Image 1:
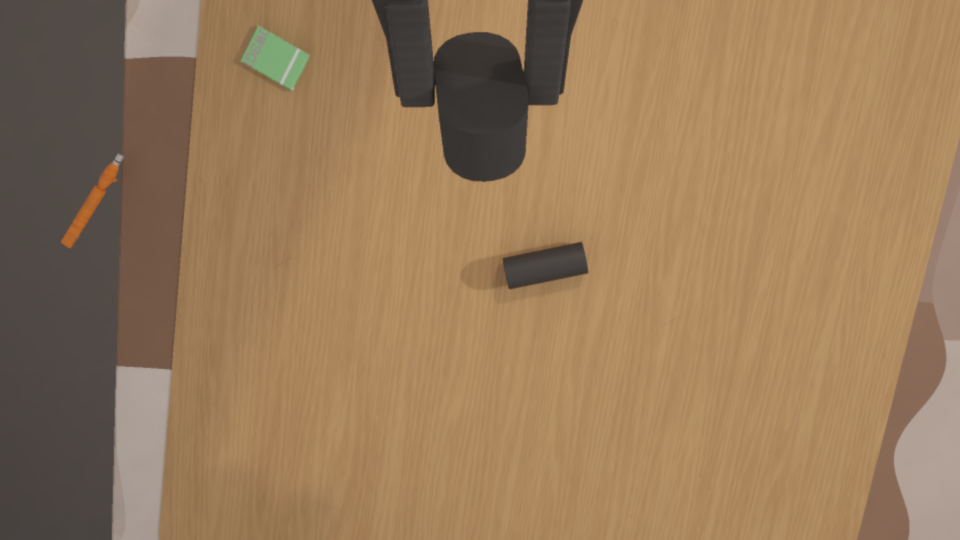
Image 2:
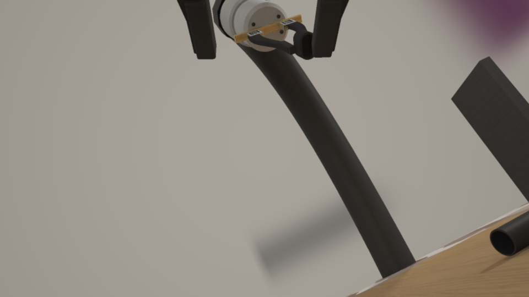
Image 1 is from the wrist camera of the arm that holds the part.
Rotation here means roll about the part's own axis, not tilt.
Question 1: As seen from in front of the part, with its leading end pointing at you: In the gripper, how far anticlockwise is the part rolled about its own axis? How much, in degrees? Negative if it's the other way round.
-7
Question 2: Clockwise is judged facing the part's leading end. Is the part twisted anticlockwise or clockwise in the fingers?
Clockwise
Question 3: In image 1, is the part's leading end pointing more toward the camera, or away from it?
Away
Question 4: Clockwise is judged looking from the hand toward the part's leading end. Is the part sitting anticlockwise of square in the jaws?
Yes
